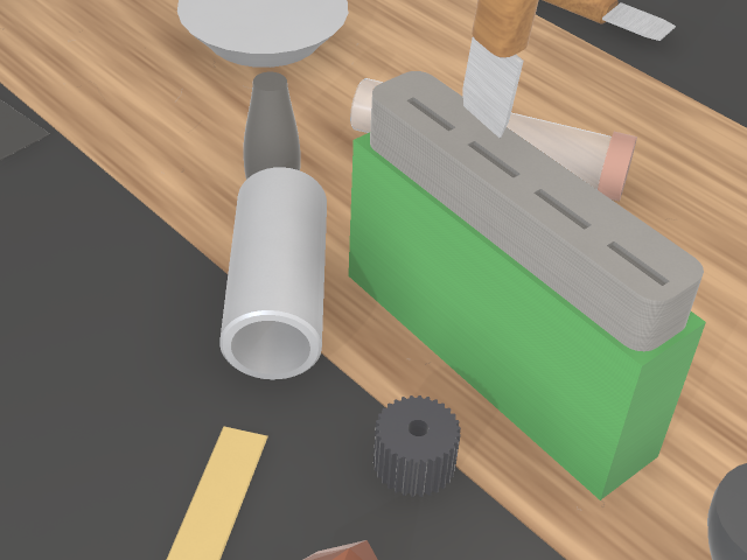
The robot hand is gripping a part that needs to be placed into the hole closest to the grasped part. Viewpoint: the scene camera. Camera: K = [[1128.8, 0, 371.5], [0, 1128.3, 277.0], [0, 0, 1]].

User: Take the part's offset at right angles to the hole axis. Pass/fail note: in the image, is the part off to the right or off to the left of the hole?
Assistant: Off to the left

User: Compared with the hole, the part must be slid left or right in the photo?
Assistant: Right

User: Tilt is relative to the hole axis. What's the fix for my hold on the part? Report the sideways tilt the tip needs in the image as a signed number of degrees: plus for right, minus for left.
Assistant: 3°

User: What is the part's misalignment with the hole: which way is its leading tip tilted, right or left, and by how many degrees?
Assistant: Left, 3 degrees

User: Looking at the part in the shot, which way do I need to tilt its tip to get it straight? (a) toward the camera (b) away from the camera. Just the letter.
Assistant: a

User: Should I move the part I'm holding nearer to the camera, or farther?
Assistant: I should move it nearer.
